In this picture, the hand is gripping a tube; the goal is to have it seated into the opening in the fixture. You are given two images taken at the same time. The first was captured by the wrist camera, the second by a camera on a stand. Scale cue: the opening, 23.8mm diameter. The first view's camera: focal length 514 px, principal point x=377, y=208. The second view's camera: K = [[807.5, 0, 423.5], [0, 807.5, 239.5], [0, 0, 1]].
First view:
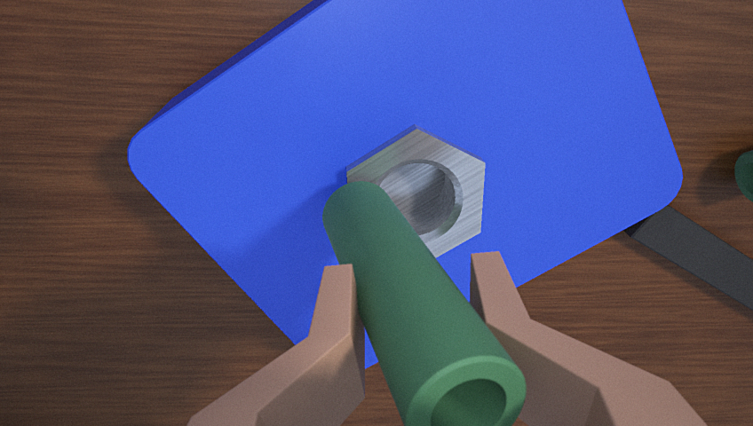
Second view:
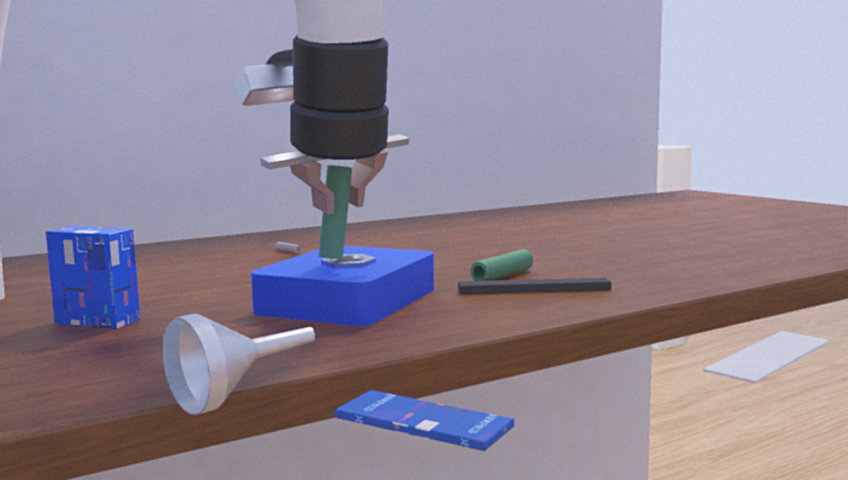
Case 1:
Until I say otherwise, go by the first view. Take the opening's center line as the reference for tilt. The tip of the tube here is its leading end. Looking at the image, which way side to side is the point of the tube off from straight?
Left

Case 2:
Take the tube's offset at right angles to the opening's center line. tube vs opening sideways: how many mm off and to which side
17 mm, left

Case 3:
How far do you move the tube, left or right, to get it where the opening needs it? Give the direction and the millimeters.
17 mm right

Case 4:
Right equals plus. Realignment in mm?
17 mm
